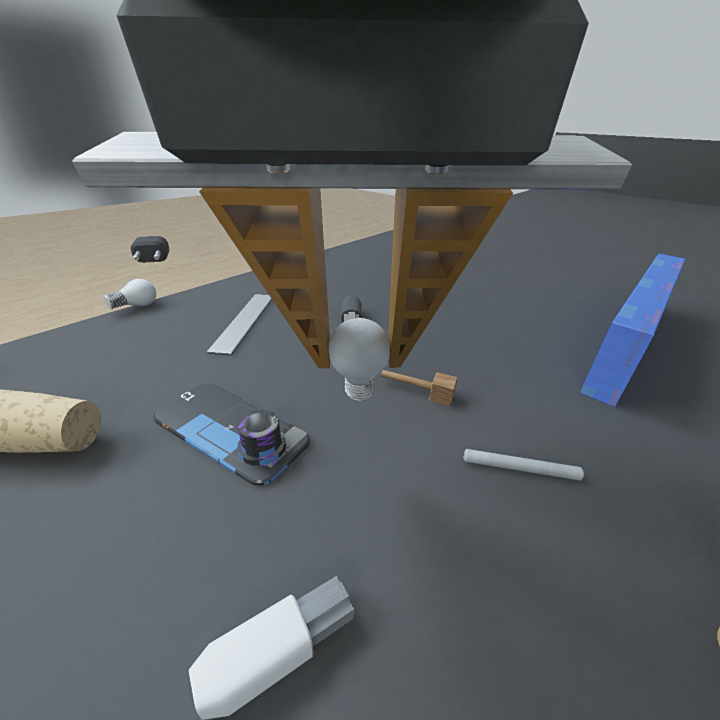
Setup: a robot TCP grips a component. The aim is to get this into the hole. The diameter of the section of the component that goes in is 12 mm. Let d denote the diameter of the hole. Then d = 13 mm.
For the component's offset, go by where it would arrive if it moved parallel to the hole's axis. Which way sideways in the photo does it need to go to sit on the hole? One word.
left

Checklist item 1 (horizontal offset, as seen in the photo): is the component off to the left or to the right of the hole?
Right

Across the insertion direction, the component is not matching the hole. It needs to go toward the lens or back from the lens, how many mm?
Back from the lens, 13 mm.

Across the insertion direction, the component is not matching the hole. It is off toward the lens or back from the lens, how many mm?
Toward the lens, 13 mm.

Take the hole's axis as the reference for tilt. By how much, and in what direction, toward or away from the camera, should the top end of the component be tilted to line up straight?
16.9° away from the camera

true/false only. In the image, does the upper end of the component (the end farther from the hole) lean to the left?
true

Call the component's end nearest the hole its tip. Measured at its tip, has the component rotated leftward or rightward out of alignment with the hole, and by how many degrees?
Rightward, 4.7°

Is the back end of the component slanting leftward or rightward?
It slants leftward.
